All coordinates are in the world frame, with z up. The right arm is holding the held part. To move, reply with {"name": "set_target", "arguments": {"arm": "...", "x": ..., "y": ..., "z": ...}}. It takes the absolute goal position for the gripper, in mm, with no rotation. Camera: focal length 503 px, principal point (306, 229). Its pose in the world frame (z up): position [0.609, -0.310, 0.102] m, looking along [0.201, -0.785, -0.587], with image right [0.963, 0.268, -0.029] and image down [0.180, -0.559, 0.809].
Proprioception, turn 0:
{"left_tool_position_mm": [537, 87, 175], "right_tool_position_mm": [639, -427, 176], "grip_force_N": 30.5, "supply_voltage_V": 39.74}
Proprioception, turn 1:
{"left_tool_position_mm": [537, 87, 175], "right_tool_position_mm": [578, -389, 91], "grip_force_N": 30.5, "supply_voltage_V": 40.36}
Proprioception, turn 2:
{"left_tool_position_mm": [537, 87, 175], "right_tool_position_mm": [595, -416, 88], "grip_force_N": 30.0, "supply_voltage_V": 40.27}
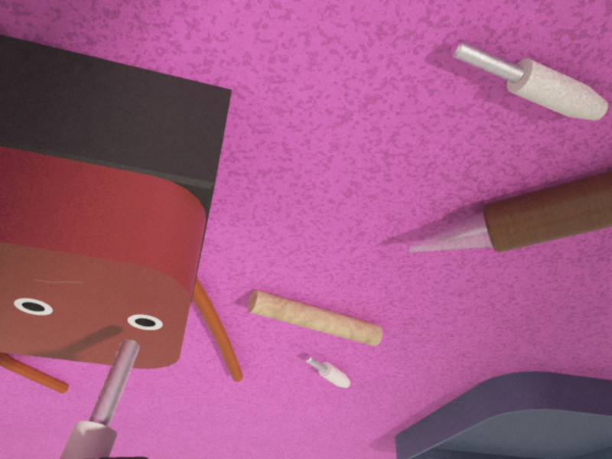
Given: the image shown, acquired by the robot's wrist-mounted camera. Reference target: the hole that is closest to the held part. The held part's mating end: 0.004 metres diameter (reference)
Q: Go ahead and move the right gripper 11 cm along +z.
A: {"name": "set_target", "arguments": {"arm": "right", "x": 595, "y": -416, "z": 198}}

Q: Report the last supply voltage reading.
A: 40.27 V

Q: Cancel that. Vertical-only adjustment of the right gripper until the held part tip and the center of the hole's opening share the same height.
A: {"name": "set_target", "arguments": {"arm": "right", "x": 595, "y": -416, "z": 82}}

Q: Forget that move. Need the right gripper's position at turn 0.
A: [639, -427, 176]
